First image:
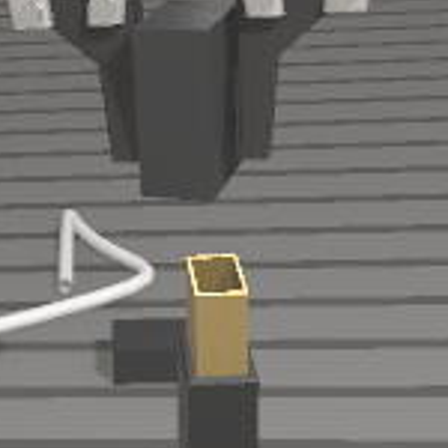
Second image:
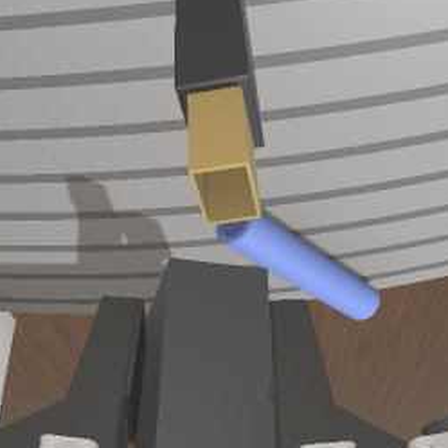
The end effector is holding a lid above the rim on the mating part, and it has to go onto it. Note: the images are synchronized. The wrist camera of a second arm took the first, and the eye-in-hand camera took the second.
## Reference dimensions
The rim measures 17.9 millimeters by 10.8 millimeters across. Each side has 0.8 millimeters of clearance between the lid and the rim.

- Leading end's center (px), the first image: (193, 179)
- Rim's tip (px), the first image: (216, 274)
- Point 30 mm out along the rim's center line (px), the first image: (216, 144)
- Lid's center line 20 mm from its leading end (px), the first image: (189, 86)
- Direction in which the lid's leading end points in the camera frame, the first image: [0.10, 0.91, 0.40]
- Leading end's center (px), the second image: (202, 297)
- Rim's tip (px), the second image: (226, 195)
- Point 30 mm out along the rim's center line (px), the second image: (234, 339)
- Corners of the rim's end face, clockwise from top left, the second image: (188, 170), (248, 161), (261, 217), (206, 225)
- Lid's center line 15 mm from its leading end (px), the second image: (200, 377)
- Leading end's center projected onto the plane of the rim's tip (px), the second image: (200, 195)
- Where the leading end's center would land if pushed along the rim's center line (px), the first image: (194, 272)
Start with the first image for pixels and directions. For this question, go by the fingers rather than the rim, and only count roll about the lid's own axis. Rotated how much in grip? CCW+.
-11.9°
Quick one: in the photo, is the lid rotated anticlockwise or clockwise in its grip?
It's rotated clockwise in its grip.
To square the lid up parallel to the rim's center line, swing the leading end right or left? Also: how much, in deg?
1.8 degrees left
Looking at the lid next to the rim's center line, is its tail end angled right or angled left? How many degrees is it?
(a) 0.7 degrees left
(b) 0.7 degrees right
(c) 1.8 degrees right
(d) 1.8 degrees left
d
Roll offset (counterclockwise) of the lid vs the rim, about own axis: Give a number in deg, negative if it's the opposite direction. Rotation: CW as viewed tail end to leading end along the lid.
-23.1
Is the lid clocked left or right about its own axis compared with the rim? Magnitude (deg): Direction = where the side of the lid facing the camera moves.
23.1 degrees left
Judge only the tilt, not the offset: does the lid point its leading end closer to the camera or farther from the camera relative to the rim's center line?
Closer
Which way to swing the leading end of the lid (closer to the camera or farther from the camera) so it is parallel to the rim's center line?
Farther
